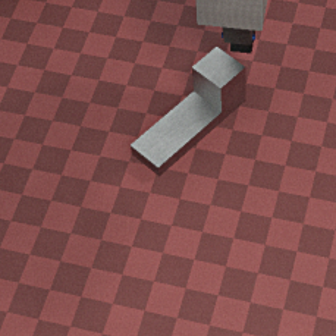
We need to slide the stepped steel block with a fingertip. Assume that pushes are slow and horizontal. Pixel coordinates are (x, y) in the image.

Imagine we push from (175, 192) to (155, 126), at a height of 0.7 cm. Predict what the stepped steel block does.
It slides, and turns clockwise by about 45° (seen from above).
